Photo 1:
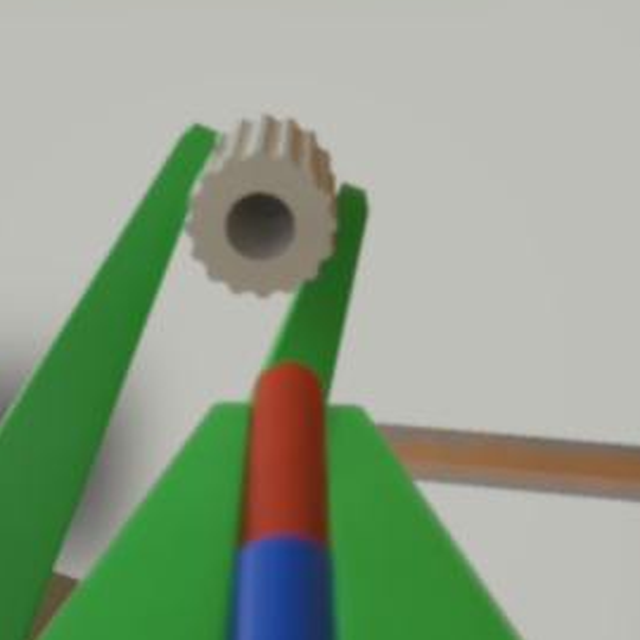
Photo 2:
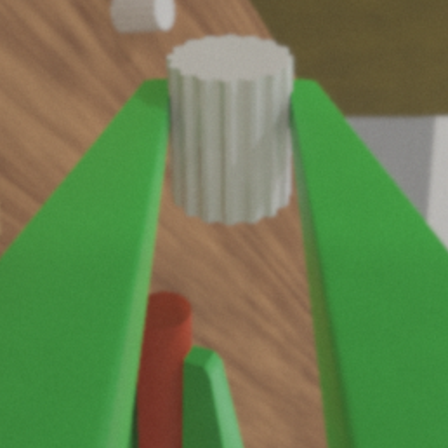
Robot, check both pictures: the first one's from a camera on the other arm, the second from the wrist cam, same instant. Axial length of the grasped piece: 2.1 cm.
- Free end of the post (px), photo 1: (288, 393)
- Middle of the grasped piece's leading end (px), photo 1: (260, 226)
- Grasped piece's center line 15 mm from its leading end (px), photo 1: (266, 193)
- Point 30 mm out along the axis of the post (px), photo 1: (289, 303)
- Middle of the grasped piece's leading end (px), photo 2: (230, 192)
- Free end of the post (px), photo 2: (162, 309)
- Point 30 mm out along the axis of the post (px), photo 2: (157, 108)
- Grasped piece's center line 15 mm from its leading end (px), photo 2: (230, 97)
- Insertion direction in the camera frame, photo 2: [0.00, 0.94, 0.35]
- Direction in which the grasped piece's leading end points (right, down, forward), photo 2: [0.01, 0.94, 0.33]
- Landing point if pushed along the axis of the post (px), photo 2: (230, 249)
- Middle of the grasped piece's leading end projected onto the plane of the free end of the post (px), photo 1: (257, 252)
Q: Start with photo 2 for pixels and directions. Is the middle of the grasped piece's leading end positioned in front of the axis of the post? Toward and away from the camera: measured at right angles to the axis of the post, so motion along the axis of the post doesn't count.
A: No
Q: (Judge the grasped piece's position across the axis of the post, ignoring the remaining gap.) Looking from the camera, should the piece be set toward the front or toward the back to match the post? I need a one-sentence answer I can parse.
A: It should be set toward the front.
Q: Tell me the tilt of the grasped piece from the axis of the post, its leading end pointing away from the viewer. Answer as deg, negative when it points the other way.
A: -1
